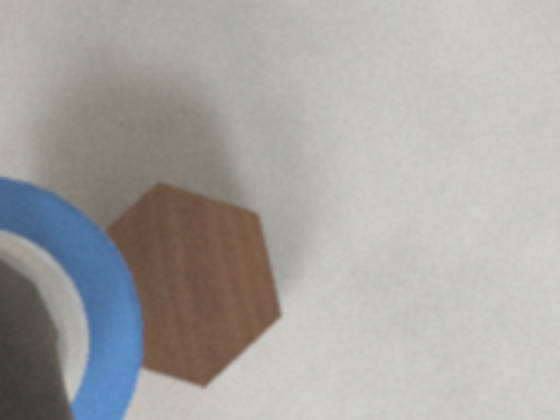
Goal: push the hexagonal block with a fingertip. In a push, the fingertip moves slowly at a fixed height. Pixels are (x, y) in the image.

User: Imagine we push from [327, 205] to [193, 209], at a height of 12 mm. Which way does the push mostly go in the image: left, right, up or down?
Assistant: left

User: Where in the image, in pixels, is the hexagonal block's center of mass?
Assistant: [180, 283]

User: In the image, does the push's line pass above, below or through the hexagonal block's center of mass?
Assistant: Above it

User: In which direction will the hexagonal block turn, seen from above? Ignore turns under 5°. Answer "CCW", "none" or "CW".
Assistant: CCW
